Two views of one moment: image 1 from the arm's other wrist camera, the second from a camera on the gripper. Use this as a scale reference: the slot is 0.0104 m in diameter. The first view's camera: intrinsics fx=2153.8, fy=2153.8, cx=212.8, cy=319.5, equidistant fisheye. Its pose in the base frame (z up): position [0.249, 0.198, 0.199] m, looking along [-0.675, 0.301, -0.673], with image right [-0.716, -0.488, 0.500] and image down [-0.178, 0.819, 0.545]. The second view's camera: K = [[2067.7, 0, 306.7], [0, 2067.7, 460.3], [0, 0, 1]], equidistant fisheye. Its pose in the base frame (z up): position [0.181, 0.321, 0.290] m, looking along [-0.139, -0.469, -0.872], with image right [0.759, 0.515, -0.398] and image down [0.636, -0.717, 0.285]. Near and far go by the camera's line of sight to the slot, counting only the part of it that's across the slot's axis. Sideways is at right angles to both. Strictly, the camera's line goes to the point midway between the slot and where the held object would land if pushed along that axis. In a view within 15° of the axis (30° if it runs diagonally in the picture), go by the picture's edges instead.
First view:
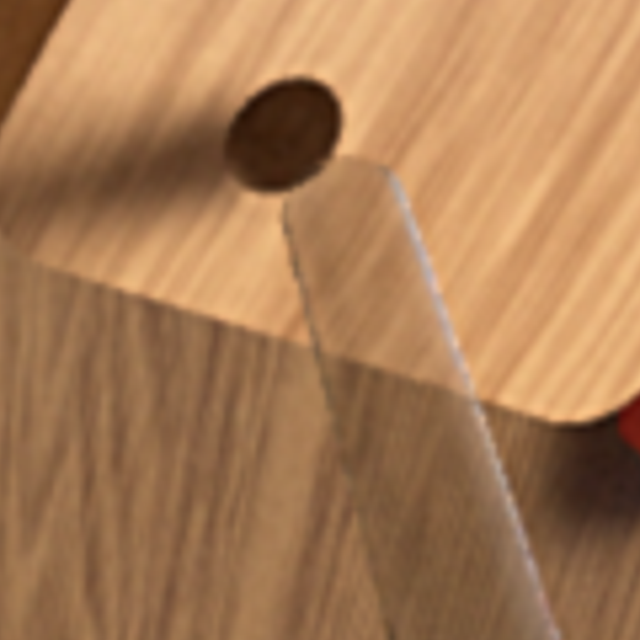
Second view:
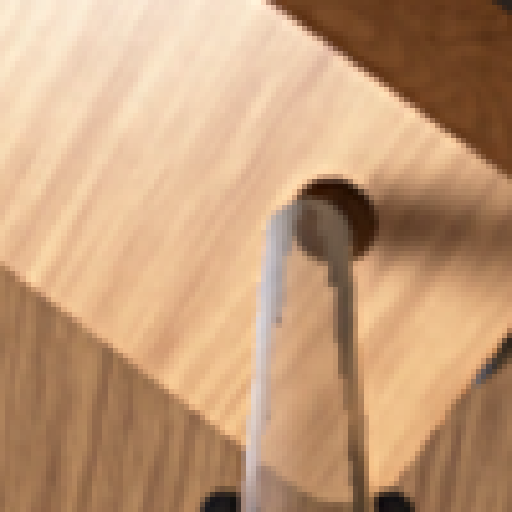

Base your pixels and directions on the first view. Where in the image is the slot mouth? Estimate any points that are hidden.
(284, 136)

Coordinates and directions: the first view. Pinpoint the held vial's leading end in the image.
(341, 204)

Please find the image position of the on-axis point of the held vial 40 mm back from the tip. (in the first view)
(449, 564)

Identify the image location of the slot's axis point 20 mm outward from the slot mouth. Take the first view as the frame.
(411, 267)

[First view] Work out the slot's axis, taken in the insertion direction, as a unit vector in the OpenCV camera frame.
[-0.42, -0.52, 0.74]

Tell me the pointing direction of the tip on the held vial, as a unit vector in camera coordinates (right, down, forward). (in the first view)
[-0.11, -0.58, 0.81]

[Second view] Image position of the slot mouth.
(333, 221)

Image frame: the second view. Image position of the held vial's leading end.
(307, 238)

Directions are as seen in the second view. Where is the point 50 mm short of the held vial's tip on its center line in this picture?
(307, 397)

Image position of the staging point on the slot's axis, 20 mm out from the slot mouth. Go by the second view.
(273, 269)

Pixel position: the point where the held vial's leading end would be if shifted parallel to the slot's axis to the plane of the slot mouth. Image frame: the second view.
(335, 216)

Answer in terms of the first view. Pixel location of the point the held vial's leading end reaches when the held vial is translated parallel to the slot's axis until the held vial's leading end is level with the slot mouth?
(282, 143)

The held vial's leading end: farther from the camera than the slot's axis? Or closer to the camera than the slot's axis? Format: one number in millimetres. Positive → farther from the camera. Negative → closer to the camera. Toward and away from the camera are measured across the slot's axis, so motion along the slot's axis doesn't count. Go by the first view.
0.4
